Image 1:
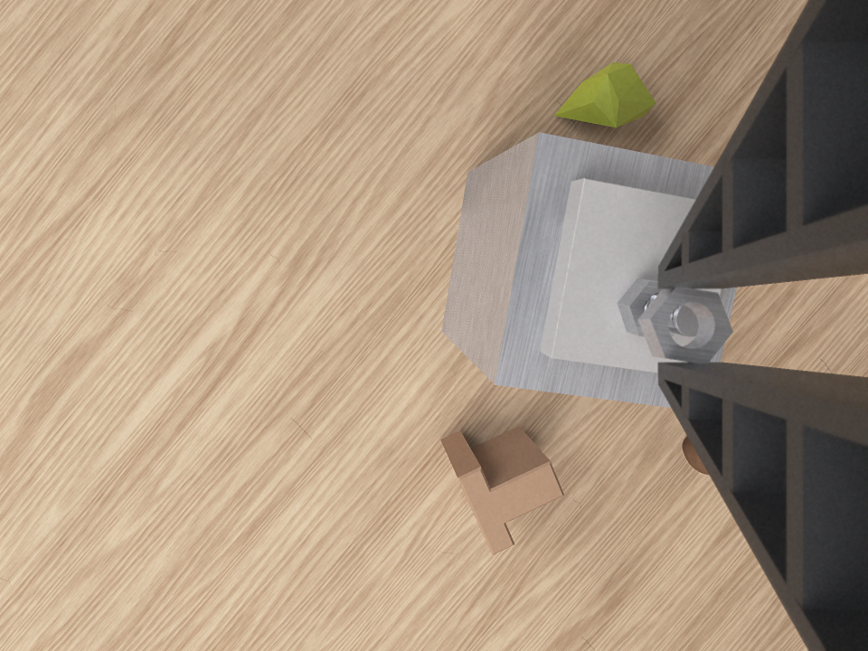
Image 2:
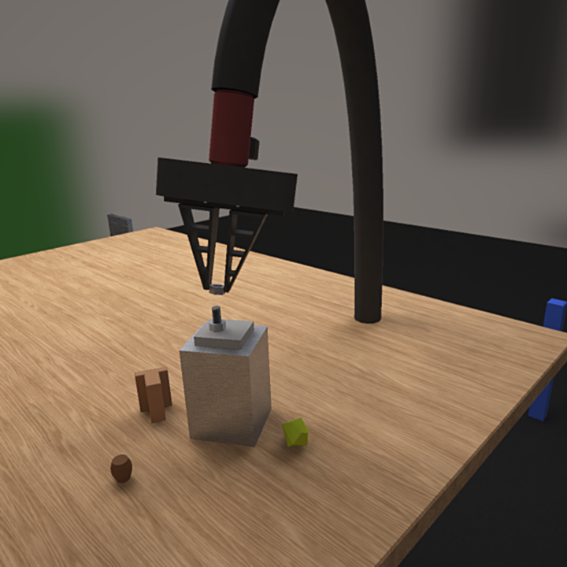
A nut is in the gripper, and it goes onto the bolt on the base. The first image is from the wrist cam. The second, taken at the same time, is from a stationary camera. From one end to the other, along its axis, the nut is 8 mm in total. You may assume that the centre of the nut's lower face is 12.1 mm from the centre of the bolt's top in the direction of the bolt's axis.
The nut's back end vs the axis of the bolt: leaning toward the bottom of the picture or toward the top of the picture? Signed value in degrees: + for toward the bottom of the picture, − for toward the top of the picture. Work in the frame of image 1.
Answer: -5.9
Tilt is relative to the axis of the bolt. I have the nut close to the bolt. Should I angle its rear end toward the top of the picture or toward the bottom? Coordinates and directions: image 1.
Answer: Bottom
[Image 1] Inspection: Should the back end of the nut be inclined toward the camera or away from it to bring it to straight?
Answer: The back end should be inclined 9.4° away from the camera.
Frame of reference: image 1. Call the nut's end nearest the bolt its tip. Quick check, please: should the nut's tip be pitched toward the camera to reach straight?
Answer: Yes
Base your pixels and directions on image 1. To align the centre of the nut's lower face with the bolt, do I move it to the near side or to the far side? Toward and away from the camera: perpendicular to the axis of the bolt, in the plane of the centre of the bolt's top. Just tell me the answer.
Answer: far side
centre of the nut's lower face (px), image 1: (676, 325)
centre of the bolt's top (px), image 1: (693, 318)
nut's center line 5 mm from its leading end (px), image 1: (685, 325)
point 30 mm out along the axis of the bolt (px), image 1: (772, 336)
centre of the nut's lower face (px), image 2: (217, 293)
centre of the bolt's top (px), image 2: (215, 307)
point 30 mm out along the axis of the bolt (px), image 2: (213, 281)
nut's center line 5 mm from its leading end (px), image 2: (217, 288)
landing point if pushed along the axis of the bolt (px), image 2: (218, 303)
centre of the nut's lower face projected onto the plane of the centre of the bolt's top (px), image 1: (651, 318)
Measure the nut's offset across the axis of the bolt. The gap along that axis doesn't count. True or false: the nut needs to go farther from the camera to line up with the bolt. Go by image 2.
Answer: False
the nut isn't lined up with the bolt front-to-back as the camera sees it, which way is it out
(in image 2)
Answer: back, away from the camera
